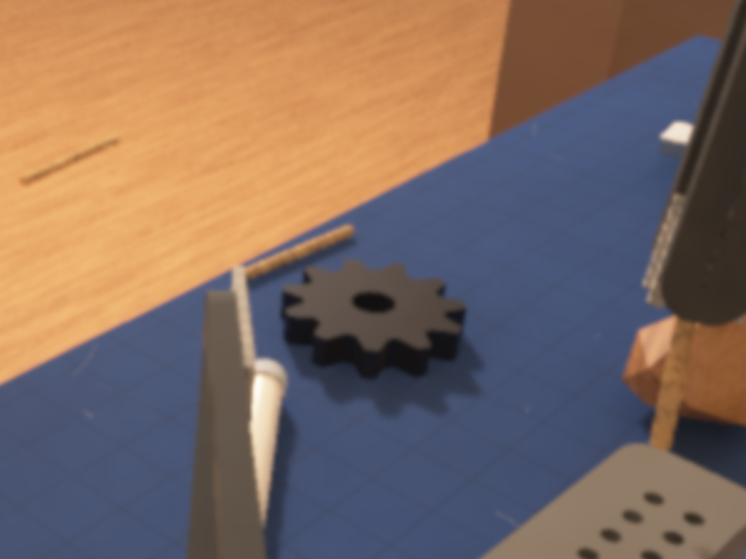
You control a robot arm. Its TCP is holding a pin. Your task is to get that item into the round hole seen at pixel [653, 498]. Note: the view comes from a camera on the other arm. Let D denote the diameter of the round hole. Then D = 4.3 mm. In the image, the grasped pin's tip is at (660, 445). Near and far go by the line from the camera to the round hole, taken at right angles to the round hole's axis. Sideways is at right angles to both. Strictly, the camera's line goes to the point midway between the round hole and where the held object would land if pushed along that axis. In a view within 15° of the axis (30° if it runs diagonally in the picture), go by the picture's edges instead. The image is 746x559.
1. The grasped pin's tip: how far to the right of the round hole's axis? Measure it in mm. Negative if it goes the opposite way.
-1
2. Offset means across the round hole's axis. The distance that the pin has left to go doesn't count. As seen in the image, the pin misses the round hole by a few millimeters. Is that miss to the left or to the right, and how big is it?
To the left, 1 mm
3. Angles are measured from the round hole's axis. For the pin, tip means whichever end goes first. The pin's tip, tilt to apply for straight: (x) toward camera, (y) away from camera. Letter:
y
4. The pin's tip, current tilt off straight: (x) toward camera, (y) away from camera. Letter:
x
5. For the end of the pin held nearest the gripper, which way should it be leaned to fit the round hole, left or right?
right
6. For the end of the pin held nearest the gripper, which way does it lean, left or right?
left
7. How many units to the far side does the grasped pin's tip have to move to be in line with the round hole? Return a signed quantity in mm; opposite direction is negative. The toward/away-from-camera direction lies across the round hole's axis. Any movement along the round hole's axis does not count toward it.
-4
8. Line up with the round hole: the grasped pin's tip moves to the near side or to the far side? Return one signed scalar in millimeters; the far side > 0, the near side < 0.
-4
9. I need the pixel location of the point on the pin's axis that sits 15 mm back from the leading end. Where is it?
(673, 381)
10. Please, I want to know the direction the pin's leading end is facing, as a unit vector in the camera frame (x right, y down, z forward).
[-0.01, 0.92, 0.40]
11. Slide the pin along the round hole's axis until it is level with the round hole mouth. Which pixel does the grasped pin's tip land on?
(649, 485)
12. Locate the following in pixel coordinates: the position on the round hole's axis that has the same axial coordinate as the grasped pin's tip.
(665, 457)
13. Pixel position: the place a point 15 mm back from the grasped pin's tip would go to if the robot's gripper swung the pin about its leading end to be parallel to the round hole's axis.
(676, 385)
